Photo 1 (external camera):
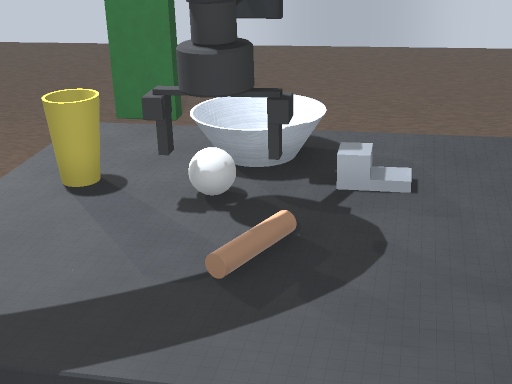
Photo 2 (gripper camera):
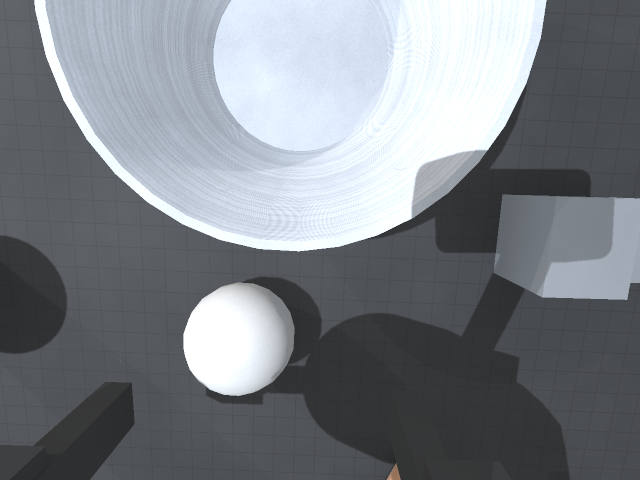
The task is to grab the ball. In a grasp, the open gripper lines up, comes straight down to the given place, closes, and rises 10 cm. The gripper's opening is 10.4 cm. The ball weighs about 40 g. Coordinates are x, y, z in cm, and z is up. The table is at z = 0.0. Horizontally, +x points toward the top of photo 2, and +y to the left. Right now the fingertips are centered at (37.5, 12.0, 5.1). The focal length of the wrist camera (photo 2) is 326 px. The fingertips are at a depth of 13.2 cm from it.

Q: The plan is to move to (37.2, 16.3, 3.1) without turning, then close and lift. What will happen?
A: A finger catches its edge, and pushes it aside.

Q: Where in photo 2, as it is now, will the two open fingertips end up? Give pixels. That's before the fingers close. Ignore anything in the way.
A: (68, 382) and (289, 389)

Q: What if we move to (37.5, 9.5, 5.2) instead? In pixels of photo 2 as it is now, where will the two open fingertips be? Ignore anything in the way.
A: (192, 406) and (452, 414)

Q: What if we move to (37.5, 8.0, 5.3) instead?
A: (229, 408) and (491, 416)

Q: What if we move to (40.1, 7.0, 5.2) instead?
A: (255, 346) and (522, 354)
